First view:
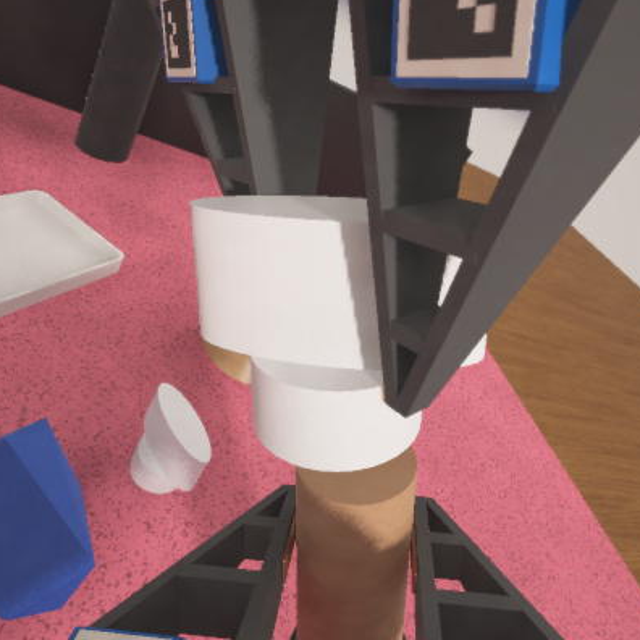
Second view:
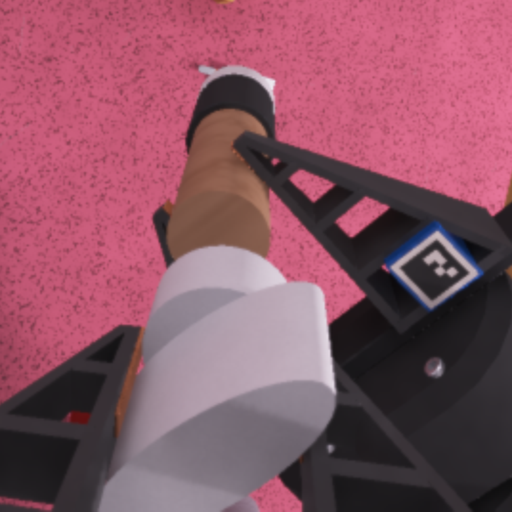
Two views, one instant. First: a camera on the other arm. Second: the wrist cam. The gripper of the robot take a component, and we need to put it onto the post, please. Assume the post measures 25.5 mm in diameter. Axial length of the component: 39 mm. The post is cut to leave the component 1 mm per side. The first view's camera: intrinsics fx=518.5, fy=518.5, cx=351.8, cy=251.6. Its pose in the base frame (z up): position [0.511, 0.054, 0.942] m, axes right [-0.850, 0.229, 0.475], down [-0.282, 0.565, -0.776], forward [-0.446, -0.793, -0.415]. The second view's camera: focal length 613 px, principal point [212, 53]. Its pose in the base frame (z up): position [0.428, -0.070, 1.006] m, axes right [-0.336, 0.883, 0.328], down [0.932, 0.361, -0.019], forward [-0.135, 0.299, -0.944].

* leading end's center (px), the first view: [337, 414]
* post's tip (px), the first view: [356, 457]
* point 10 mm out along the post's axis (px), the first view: [358, 417]
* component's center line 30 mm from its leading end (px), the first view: [338, 262]
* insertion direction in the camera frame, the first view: [-0.03, 0.95, 0.32]
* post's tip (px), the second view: [218, 238]
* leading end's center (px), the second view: [224, 307]
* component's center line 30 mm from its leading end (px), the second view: [210, 417]
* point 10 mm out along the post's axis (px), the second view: [215, 261]
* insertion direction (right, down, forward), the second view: [0.08, -0.24, 0.97]
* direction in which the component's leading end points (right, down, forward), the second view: [0.10, -0.24, 0.96]
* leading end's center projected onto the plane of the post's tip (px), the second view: [228, 266]
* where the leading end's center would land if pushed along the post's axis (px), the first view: [335, 481]
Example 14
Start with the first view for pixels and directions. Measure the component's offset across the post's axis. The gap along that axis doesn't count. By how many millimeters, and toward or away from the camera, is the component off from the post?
6.9 mm toward the camera.
